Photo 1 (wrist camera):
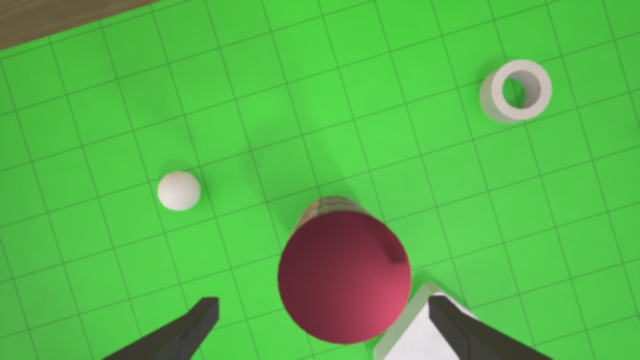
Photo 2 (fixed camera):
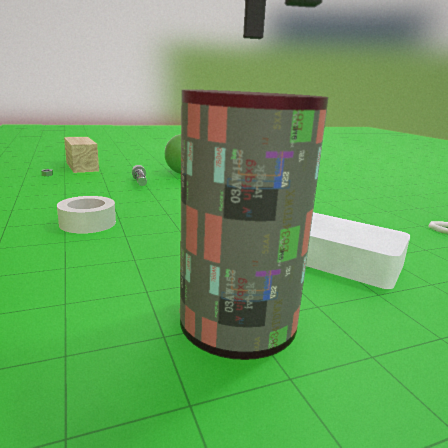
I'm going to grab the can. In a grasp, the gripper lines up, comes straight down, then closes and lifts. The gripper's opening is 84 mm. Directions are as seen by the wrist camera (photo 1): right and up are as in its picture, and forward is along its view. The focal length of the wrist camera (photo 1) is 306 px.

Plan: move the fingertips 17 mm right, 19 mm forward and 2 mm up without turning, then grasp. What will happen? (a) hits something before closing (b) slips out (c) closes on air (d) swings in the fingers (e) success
c

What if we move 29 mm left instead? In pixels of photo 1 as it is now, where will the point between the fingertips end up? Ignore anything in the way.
(252, 307)

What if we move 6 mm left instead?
(309, 307)

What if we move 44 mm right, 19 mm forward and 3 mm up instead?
(417, 284)
